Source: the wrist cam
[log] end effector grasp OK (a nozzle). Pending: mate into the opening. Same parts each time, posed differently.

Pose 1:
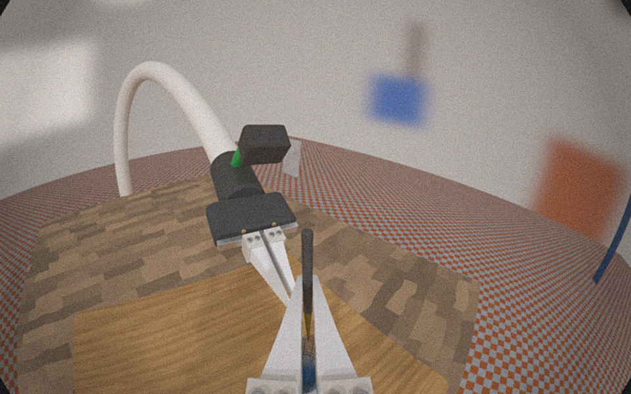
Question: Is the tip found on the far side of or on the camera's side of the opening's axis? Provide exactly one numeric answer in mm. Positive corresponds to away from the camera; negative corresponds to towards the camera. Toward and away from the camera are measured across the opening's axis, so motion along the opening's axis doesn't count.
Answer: -3.8
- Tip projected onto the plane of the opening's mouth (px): [307, 343]
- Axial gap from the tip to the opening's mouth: 4.3 mm

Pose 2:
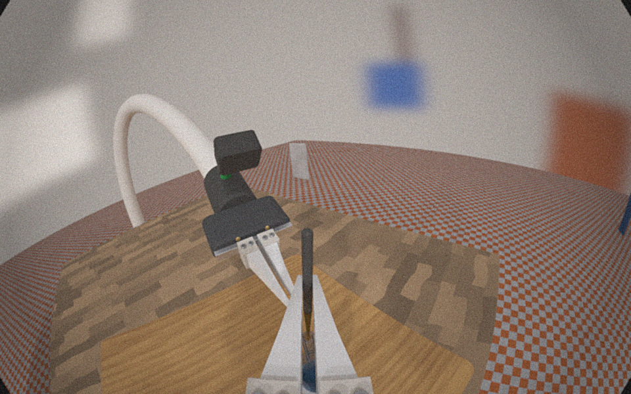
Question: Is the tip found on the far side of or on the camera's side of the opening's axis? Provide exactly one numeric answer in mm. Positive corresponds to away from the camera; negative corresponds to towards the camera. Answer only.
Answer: -3.9
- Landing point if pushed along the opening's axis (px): [308, 340]
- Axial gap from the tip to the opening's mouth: 0.6 mm
